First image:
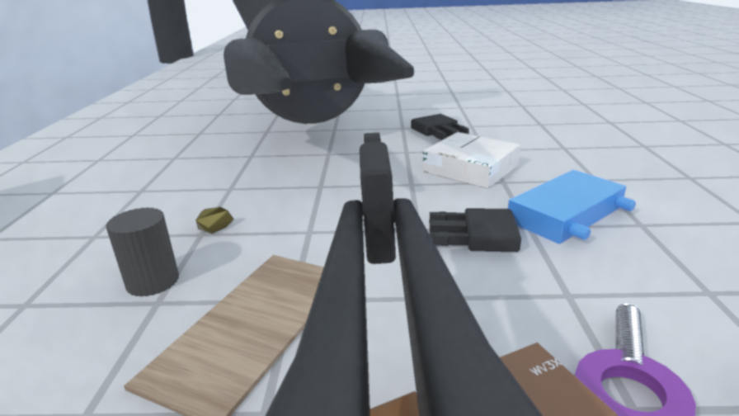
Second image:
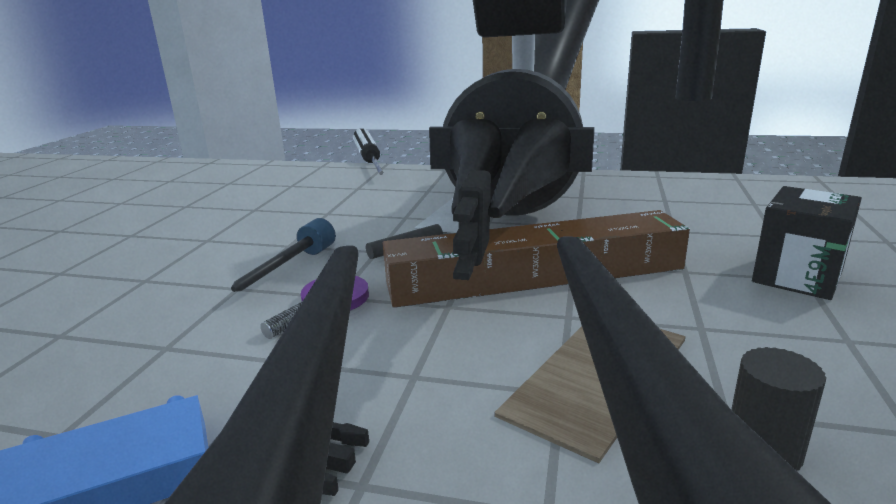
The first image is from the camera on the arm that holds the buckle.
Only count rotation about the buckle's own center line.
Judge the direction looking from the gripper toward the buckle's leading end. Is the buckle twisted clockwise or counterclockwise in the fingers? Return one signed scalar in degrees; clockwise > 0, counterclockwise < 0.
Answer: -2

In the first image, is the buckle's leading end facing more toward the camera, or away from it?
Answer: Away

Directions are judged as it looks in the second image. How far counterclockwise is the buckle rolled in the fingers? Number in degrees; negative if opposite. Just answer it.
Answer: -2

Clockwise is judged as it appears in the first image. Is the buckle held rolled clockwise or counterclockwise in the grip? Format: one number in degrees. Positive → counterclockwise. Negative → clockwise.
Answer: +2

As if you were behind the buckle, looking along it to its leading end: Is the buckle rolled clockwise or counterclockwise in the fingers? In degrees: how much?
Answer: Counterclockwise, 2°
